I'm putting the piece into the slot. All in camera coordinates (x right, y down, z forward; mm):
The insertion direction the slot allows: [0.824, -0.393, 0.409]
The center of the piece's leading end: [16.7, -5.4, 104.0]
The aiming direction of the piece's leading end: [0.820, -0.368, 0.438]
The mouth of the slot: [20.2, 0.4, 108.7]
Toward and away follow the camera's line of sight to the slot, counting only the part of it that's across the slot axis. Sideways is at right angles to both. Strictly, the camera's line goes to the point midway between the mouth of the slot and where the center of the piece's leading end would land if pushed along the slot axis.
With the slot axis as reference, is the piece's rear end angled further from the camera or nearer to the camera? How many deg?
2° nearer

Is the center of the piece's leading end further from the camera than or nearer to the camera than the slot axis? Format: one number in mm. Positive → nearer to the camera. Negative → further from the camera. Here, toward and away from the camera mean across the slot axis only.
4.5

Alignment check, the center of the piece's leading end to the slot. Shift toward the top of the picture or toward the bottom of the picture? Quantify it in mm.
6.5 mm down

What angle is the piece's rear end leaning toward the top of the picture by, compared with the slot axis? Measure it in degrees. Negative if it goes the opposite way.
1
